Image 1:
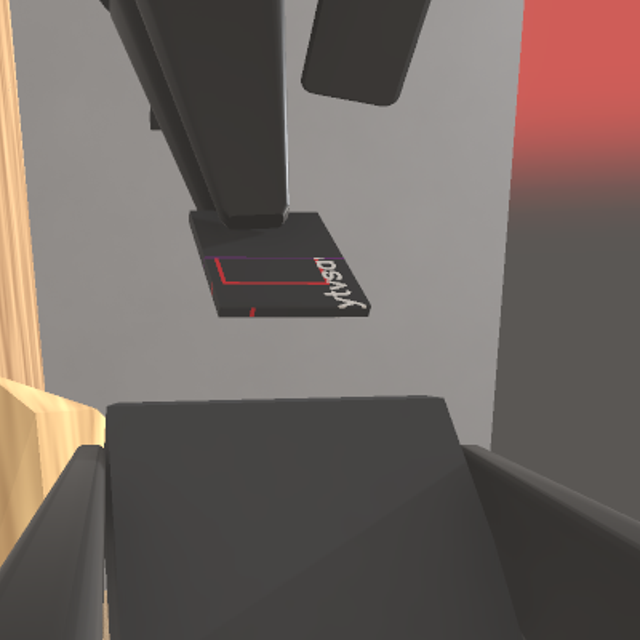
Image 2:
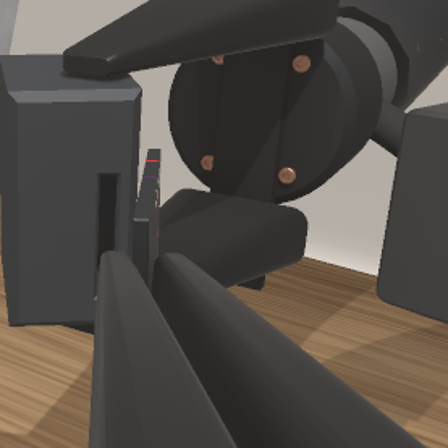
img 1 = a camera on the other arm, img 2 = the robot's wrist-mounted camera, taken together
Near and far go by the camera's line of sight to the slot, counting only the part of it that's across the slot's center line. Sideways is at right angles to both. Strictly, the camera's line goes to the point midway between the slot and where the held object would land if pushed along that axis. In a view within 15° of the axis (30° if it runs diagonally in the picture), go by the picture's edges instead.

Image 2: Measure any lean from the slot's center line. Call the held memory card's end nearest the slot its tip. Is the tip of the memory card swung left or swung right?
It's swung right.
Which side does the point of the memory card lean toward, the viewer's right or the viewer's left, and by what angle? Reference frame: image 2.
The viewer's right, 14°
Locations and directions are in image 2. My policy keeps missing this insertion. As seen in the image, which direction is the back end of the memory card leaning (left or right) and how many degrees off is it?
Left, 14 degrees
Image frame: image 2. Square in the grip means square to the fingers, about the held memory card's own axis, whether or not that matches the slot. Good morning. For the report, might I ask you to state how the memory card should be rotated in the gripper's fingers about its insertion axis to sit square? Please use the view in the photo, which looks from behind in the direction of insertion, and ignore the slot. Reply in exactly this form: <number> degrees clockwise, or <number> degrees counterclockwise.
5 degrees clockwise
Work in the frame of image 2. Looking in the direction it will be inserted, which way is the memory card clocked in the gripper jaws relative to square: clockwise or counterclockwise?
Counterclockwise
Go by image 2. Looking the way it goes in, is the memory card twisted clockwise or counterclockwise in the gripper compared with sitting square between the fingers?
It's twisted counterclockwise in the gripper.
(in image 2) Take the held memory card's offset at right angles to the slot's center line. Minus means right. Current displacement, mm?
-9 mm
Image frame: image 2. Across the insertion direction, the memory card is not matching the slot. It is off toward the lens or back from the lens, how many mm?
Toward the lens, 7 mm.
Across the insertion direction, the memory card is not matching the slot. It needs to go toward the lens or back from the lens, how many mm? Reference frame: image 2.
Back from the lens, 7 mm.
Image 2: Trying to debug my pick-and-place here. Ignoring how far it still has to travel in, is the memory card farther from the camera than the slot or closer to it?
Closer
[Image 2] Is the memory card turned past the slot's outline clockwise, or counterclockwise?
counterclockwise
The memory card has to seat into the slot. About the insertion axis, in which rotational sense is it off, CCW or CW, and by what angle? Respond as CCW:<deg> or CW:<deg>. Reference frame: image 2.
CCW:2
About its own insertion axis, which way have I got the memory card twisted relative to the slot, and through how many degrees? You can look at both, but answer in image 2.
Counterclockwise, through 2 degrees.
